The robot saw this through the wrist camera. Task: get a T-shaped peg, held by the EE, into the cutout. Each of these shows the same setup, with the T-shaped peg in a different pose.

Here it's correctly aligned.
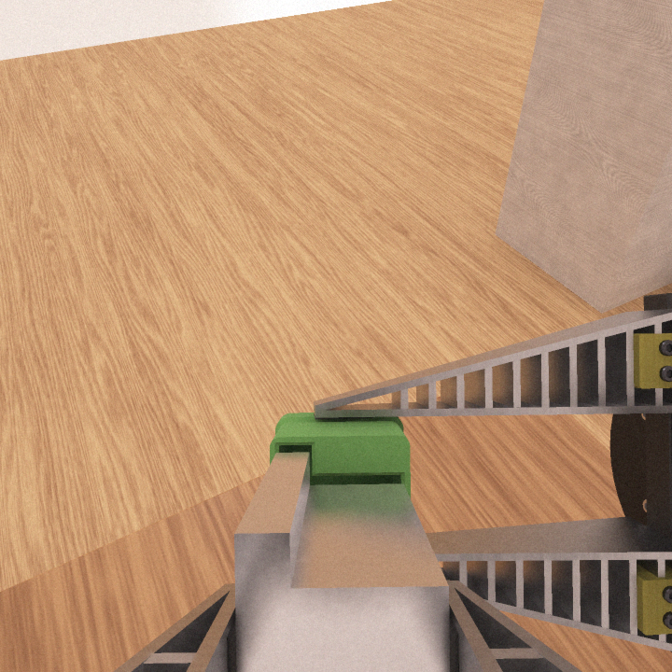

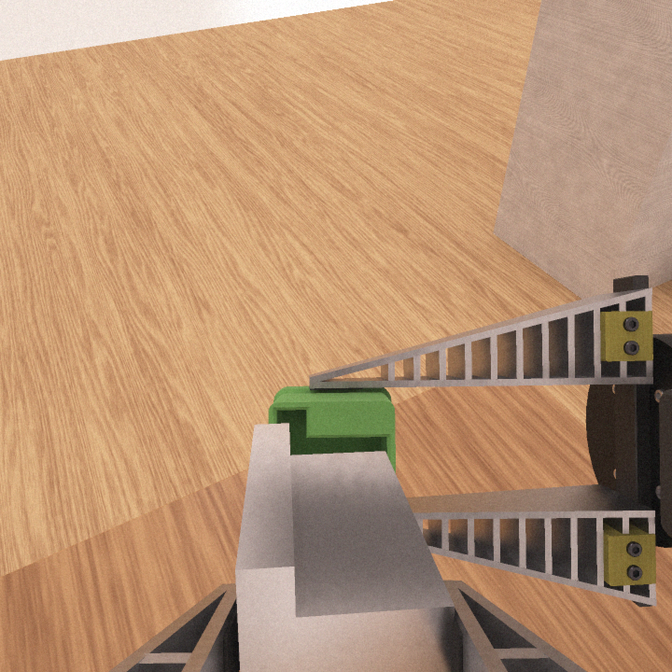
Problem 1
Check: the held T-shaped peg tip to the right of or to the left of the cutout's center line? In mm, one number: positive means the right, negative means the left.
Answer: -2.6
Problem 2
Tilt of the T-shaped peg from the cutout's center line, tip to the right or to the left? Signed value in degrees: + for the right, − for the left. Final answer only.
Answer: -5.6

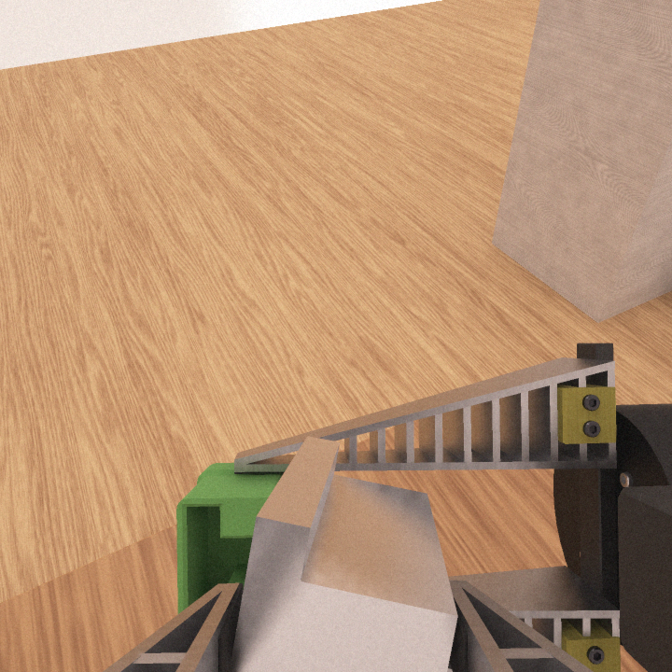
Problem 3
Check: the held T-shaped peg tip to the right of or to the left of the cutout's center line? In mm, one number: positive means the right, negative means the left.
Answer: 26.1
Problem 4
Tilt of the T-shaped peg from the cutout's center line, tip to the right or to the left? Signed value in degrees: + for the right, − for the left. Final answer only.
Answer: 3.8

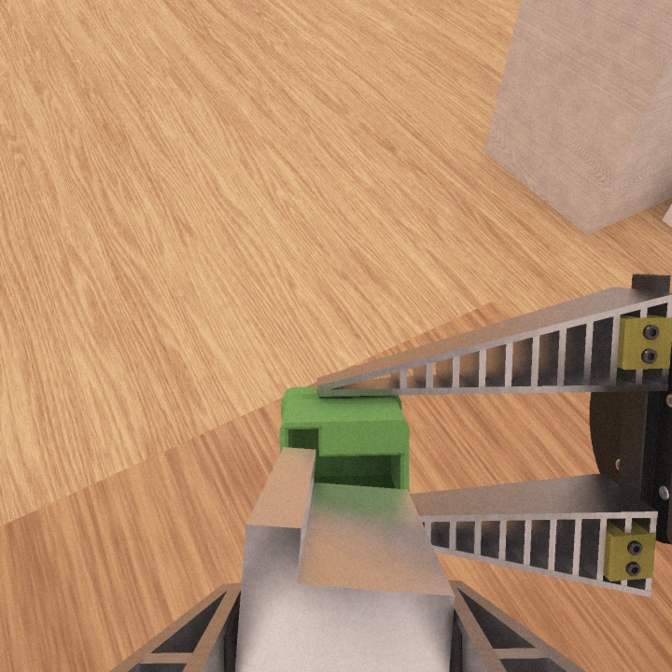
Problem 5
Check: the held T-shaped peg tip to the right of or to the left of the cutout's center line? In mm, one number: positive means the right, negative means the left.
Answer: -1.8
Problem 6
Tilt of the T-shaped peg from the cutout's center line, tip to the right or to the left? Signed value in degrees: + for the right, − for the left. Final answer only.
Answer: 0.9

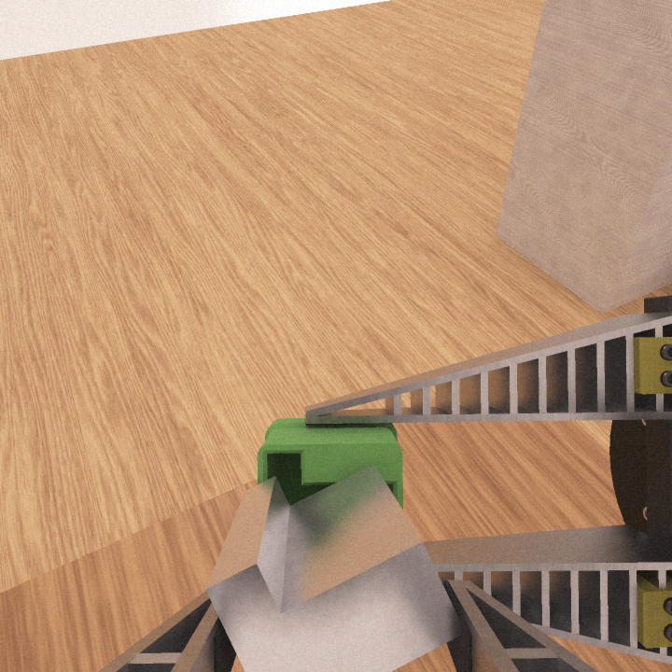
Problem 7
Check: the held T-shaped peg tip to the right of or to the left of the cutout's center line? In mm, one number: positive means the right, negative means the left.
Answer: 0.0
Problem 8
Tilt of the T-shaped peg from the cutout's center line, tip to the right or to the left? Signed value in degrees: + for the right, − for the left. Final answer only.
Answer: -3.5

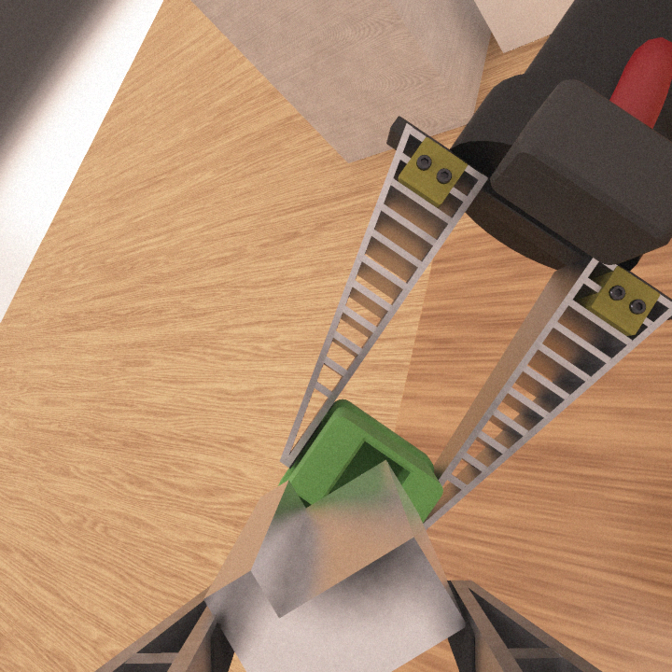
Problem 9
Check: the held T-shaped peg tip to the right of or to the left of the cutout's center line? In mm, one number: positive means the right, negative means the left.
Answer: -2.3
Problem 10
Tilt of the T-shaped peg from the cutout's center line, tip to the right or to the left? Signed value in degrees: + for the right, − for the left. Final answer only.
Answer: -0.4

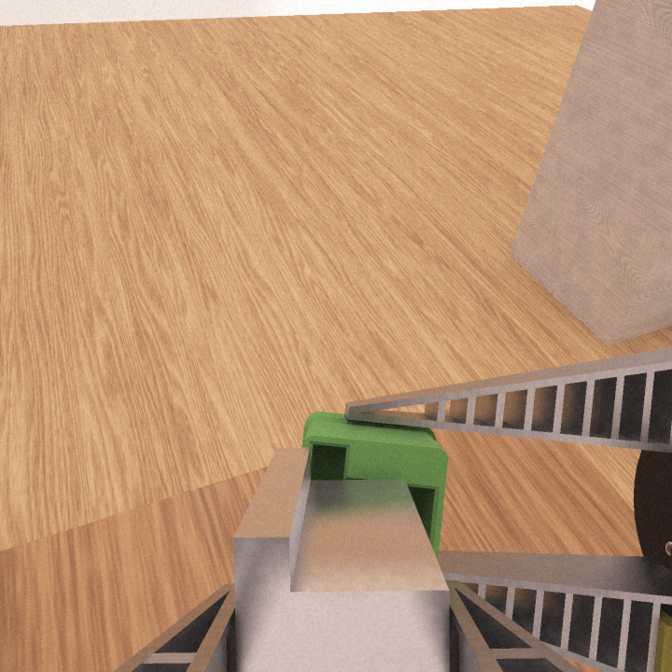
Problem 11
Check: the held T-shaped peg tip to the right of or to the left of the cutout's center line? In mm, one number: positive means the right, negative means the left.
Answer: -7.3
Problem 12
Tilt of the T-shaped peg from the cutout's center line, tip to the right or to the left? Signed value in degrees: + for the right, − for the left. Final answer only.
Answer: 0.4

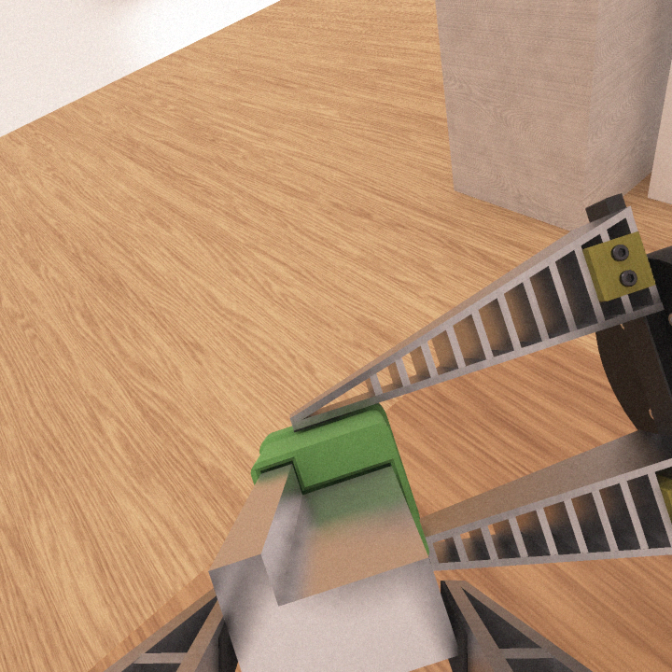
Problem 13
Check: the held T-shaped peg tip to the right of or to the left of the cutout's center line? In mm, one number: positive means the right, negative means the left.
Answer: 0.2
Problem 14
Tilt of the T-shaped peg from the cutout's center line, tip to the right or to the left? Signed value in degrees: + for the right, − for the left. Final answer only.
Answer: 0.0
